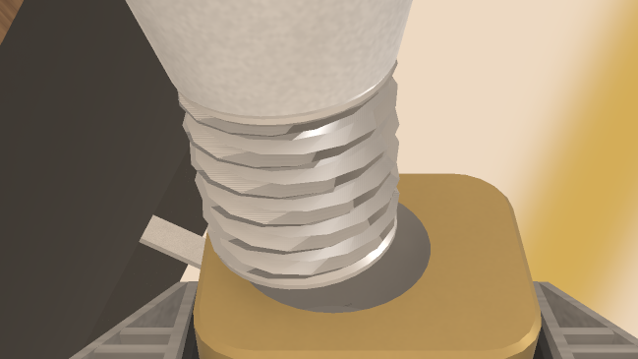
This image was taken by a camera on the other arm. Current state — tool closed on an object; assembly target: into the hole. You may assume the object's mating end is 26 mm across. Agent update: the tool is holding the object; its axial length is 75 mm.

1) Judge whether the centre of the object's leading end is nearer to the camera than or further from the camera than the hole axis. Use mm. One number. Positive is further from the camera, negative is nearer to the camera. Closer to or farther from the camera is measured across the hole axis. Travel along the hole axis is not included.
-1.6
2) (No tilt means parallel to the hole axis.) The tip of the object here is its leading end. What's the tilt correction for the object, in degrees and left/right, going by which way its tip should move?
4° left
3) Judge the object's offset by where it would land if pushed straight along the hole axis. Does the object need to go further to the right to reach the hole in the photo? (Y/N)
Y
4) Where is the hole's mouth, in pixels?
(333, 243)
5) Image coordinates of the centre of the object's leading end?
(304, 228)
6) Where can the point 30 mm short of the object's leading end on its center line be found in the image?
(279, 19)
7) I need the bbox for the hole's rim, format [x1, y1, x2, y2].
[235, 185, 430, 312]
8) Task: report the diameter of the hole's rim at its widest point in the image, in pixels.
195 px
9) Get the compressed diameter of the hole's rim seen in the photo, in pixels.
127 px
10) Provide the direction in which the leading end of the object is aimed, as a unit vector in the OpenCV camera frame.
[0.07, 0.71, 0.70]
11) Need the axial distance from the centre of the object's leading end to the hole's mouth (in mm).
4.2 mm
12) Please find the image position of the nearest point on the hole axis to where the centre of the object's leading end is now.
(333, 220)
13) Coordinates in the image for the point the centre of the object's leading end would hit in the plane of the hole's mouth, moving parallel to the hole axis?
(305, 251)
